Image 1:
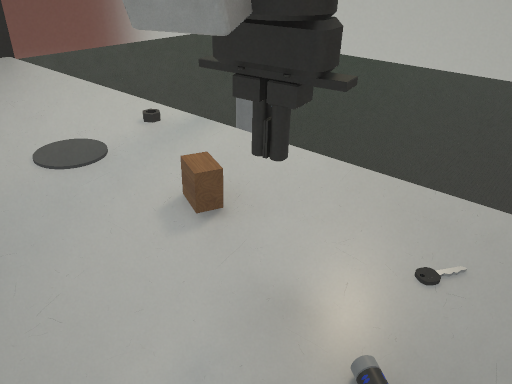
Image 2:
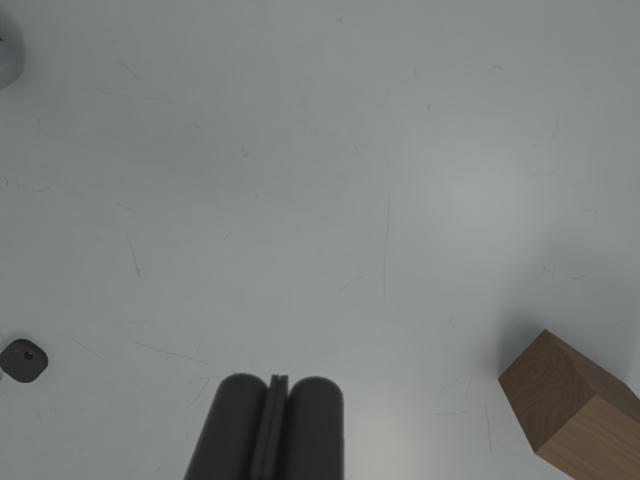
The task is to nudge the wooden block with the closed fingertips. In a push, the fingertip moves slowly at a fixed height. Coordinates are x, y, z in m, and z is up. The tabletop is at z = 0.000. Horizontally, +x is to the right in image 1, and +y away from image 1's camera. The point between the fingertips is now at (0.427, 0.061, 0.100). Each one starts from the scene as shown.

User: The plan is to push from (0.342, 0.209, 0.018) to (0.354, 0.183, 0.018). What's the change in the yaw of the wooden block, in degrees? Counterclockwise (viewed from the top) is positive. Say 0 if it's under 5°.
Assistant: 0

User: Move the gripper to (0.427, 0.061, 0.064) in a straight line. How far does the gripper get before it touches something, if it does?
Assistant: All the way

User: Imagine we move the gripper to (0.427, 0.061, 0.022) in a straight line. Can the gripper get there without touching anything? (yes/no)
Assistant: yes

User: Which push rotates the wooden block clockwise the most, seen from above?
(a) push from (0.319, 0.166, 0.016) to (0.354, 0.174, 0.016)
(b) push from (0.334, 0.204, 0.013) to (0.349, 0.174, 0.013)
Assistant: (a)

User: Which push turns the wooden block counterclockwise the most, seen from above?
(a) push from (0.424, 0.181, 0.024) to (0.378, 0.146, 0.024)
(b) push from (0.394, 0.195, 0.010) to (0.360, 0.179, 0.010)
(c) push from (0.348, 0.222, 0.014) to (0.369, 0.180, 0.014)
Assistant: (b)
